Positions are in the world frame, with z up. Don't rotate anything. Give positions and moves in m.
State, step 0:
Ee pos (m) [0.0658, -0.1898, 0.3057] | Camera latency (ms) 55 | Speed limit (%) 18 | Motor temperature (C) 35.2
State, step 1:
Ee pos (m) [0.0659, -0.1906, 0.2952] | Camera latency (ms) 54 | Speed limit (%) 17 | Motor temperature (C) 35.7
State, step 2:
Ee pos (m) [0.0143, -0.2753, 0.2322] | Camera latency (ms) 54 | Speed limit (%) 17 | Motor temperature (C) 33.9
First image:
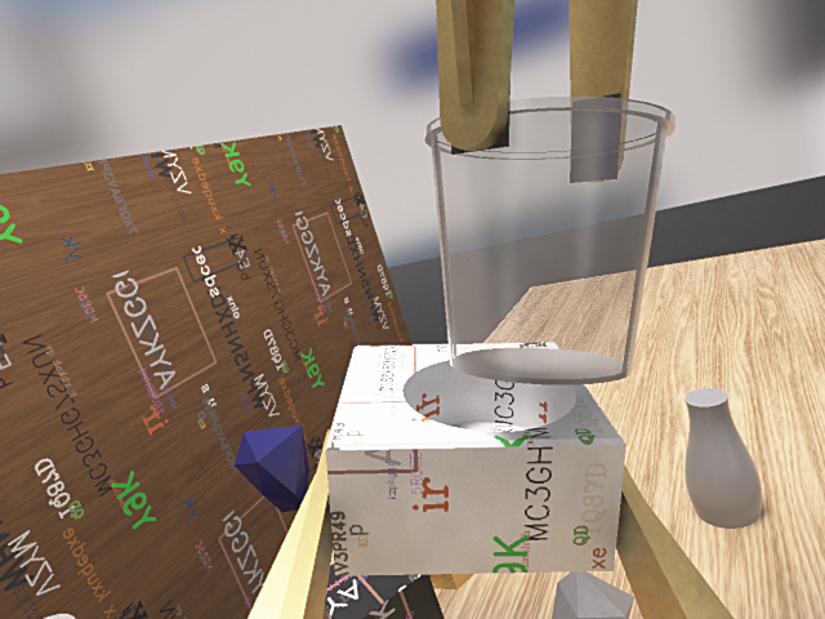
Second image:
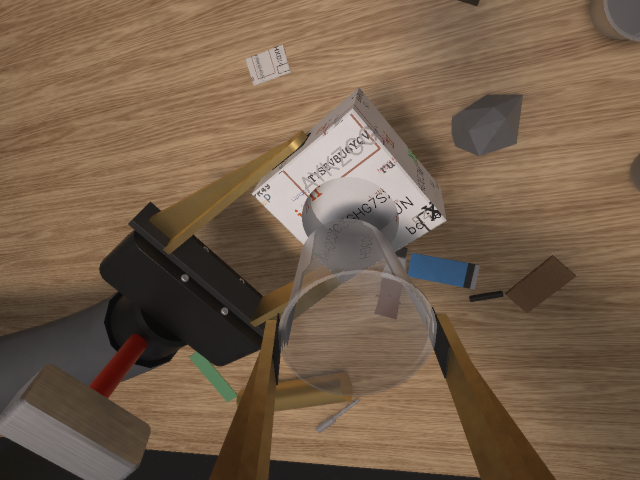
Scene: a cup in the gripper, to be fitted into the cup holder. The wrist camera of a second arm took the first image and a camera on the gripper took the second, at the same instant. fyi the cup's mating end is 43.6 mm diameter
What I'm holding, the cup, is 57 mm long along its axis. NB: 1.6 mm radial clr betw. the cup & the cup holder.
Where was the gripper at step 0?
[0.0658, -0.1898, 0.3057]
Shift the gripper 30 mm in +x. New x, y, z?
[0.0443, -0.2753, 0.2322]
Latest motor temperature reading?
33.9 C
